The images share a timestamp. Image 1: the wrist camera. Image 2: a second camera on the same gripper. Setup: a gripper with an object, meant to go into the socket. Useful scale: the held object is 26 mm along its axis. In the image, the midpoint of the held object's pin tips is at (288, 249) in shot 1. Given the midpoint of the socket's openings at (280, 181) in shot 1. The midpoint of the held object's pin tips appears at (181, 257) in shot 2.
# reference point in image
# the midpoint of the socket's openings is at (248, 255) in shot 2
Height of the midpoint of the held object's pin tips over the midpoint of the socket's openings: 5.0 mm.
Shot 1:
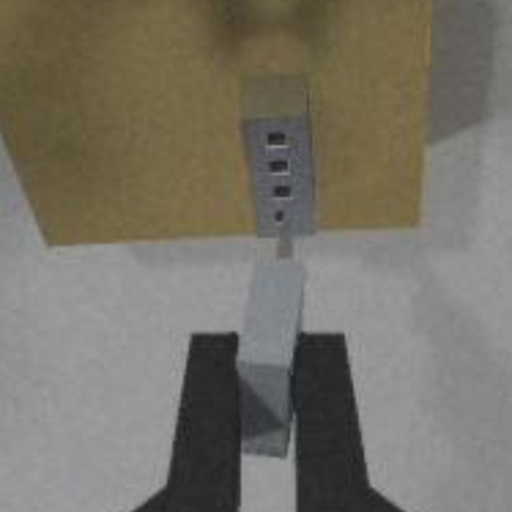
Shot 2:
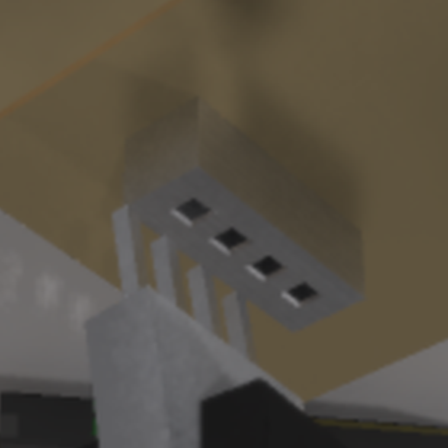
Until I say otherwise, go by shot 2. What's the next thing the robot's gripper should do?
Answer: Swing the object's rear end 8 degrees to the left, pivoting on its tip. Twist it 5 degrees anticlockwise, as seen from its rear end. Move the object 5.8 mm to the right and 6.0 mm further from the camera. Then guide it straight in.
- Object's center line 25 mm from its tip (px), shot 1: (264, 406)
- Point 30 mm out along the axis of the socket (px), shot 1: (281, 378)
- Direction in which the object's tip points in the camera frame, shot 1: [0.13, -0.82, 0.55]
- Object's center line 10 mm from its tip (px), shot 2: (197, 353)
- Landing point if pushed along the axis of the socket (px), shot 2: (182, 211)
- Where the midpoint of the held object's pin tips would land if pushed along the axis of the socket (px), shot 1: (288, 220)
